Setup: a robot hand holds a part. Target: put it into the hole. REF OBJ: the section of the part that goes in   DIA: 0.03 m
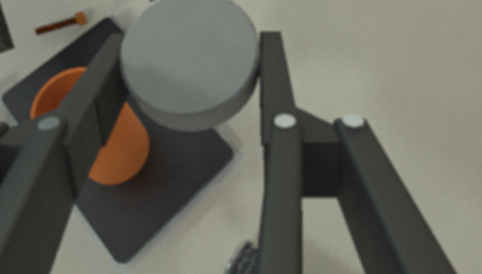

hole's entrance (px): (74, 108)
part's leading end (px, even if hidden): (203, 95)
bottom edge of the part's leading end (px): (202, 126)
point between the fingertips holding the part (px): (197, 53)
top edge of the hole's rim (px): (81, 70)
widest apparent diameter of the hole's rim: 86 px
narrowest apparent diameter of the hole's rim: 70 px
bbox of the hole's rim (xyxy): [34, 71, 114, 148]
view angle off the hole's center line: 28 deg
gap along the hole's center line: 11.2 mm
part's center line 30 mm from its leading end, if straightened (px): (192, 60)
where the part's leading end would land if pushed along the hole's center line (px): (207, 105)
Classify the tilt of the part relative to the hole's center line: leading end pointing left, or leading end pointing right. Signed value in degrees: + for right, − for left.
0
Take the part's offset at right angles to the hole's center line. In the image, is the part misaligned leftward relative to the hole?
No
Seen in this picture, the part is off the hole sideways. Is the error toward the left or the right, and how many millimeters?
Toward the right, 51.3 mm
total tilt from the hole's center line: 1 deg
